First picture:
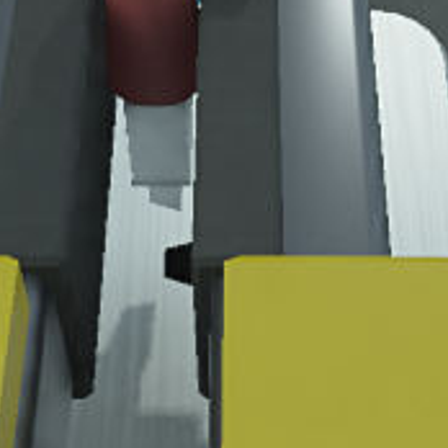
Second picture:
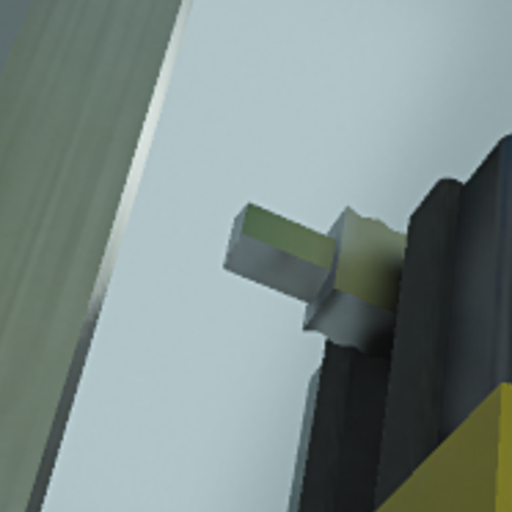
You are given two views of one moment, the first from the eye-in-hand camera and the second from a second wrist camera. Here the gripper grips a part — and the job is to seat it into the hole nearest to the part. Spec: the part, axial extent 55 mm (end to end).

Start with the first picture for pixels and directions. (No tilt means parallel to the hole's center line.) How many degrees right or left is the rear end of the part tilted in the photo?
3° left.
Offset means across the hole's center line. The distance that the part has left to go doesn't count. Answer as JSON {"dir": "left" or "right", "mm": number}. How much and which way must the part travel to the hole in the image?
{"dir": "right", "mm": 2}
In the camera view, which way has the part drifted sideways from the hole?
To the left
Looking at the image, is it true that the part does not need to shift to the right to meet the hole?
No
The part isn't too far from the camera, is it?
Yes, it is.
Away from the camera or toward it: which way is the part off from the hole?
away
